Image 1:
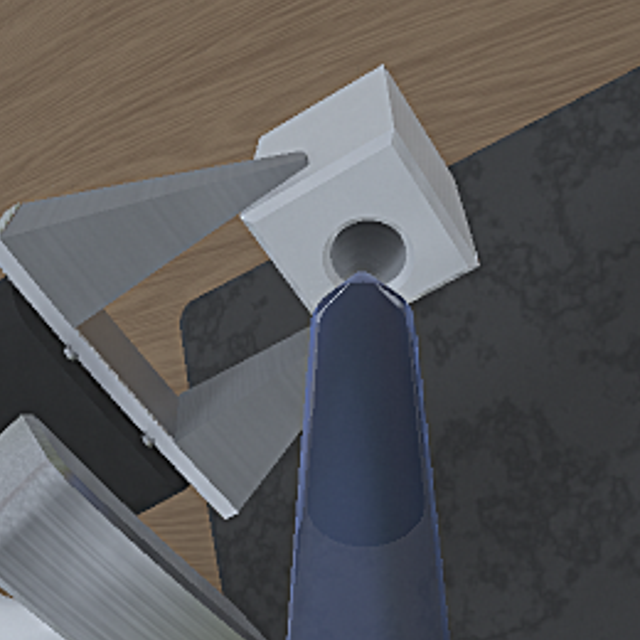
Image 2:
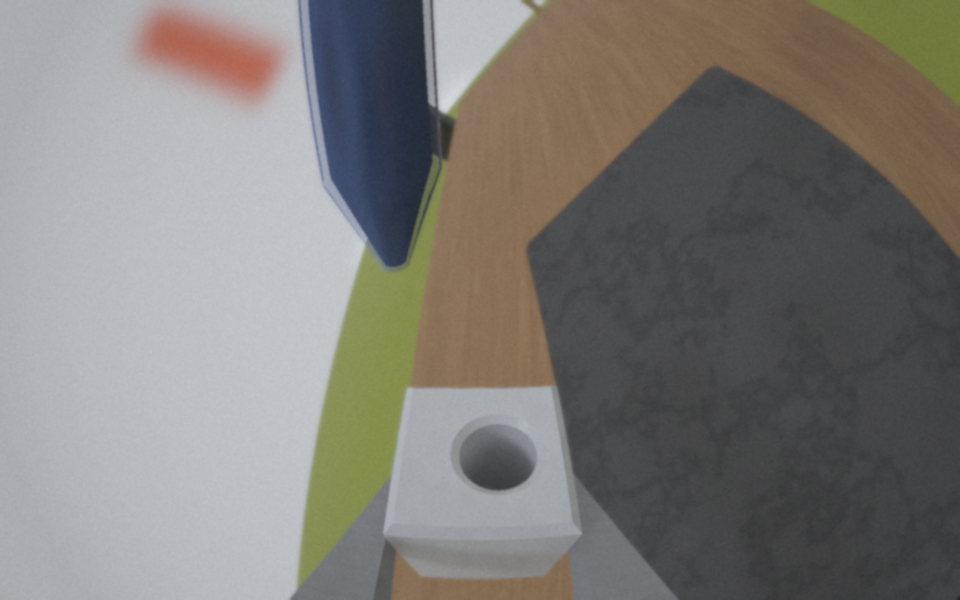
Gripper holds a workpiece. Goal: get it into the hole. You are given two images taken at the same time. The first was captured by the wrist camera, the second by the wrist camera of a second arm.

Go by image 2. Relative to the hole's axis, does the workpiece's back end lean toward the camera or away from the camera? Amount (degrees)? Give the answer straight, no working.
0 degrees

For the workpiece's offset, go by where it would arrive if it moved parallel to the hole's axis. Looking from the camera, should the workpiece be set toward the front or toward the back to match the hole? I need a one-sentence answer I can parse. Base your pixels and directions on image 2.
It should be set toward the front.

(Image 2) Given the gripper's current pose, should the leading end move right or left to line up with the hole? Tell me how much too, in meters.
right, 0.0175 m

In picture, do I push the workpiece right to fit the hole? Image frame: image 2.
Yes

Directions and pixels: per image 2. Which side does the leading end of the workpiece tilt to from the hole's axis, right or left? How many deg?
right, 1 degree
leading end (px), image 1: (362, 282)
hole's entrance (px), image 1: (368, 258)
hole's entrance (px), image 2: (498, 452)
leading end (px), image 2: (395, 265)
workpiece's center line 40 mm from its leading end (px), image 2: (366, 20)
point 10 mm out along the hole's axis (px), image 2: (499, 430)
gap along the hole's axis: 0.0479 m
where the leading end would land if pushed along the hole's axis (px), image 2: (426, 424)
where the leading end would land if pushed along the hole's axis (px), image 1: (358, 185)

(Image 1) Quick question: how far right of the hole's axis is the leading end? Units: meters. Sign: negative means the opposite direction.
-0.0017

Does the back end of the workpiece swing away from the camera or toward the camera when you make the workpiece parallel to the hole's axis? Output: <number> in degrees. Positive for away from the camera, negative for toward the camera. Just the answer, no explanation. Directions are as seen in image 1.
0
